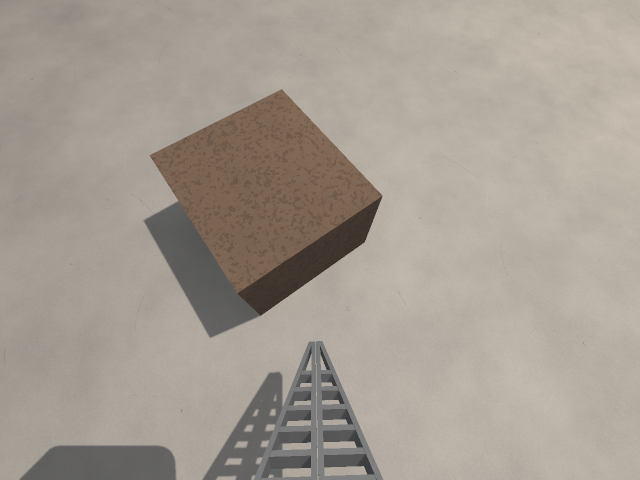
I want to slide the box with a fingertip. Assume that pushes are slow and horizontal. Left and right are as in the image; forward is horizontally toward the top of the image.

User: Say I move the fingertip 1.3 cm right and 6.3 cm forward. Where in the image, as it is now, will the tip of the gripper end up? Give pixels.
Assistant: [343, 205]

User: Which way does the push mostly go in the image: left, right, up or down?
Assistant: up

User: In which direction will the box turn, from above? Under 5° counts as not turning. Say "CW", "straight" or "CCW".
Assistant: CCW
